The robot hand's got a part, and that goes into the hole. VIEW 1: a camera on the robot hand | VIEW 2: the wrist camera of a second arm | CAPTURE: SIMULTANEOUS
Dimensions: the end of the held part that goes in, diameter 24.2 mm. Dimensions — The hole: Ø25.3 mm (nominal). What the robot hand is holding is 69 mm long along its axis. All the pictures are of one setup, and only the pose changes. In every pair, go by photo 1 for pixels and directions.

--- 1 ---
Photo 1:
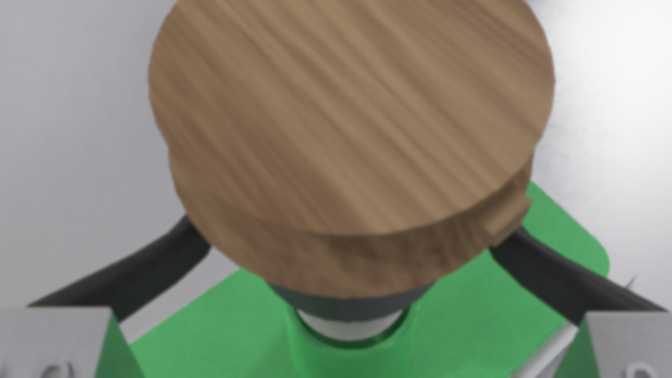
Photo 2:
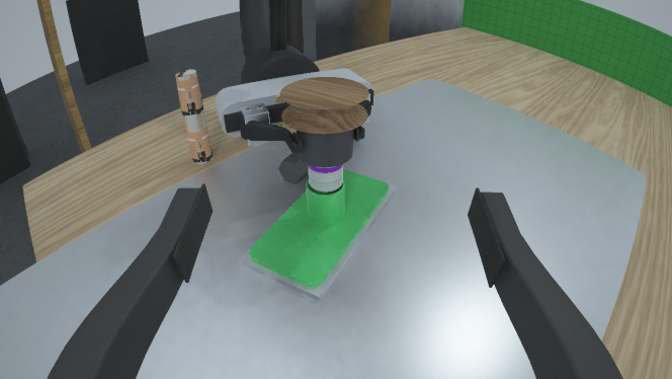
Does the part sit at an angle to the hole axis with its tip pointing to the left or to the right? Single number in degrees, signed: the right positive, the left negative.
0

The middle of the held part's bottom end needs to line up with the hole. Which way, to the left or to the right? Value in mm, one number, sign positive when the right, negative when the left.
0

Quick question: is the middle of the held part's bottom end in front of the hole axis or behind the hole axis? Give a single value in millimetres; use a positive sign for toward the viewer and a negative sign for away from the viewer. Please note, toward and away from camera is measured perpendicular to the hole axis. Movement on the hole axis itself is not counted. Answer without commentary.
0

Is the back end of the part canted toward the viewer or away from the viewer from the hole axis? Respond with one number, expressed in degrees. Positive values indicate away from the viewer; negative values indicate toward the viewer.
0

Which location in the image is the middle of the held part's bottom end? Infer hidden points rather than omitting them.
x=350, y=280

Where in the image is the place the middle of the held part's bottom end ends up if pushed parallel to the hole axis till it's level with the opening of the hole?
x=350, y=283

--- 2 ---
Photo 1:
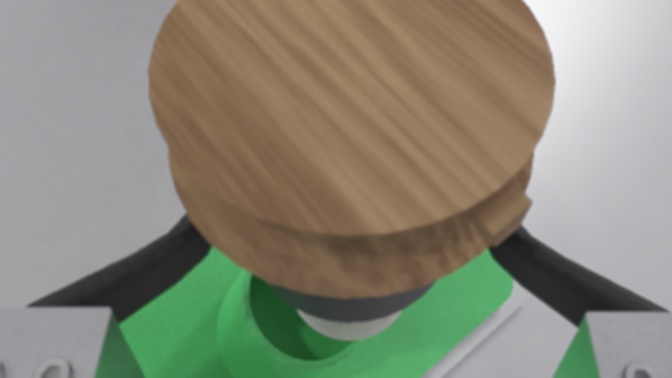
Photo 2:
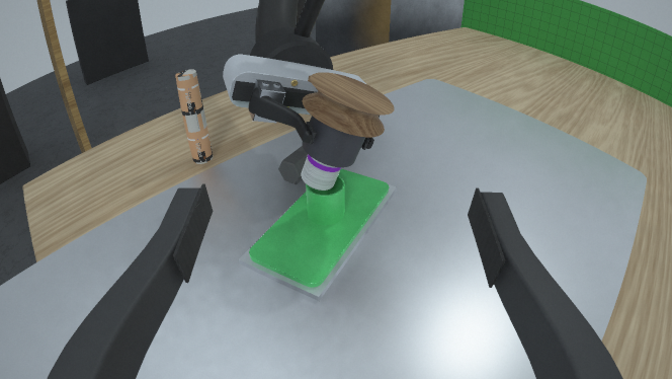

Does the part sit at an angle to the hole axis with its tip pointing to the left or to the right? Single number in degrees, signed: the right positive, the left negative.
+19

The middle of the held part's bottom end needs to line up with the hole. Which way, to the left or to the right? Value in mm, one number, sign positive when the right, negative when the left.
-6

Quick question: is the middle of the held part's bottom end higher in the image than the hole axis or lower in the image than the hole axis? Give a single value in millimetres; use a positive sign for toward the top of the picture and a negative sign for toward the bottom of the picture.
+1

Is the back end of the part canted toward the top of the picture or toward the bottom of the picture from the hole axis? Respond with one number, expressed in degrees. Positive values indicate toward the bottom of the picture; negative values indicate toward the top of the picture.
-7

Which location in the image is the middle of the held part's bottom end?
x=349, y=280

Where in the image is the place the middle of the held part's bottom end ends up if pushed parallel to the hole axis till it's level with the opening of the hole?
x=340, y=289
